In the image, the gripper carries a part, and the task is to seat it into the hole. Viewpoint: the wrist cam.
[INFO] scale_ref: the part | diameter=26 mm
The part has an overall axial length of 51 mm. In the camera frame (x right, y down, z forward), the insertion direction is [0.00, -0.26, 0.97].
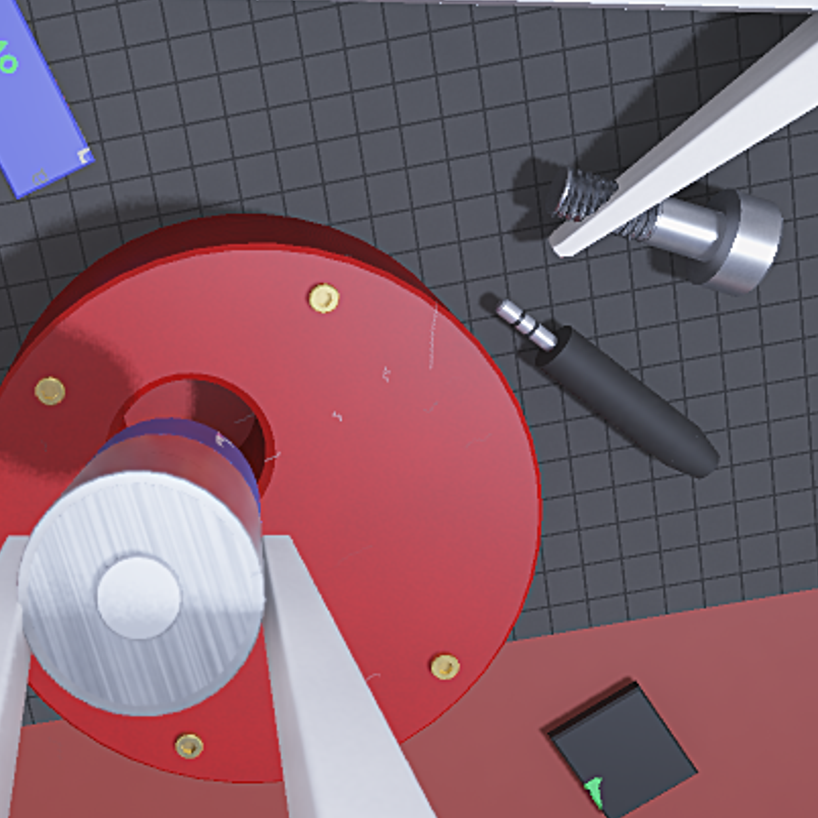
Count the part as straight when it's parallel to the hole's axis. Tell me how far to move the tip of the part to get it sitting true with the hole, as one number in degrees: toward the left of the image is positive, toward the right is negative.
2.9°
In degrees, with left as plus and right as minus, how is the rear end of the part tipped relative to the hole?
+2.9°
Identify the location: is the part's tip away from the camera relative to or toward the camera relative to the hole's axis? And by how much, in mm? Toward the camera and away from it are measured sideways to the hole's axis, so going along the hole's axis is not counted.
Toward, 6.0 mm
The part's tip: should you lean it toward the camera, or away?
toward
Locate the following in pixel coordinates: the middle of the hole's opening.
(190, 455)
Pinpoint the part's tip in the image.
(169, 507)
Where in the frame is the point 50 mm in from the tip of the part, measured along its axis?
(139, 595)
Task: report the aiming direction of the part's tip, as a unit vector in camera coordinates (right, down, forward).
[0.05, -0.07, 1.00]
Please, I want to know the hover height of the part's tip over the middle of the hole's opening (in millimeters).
40.7 mm
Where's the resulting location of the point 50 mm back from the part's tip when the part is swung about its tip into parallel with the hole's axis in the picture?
(163, 681)
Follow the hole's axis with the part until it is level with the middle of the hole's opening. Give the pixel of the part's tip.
(172, 422)
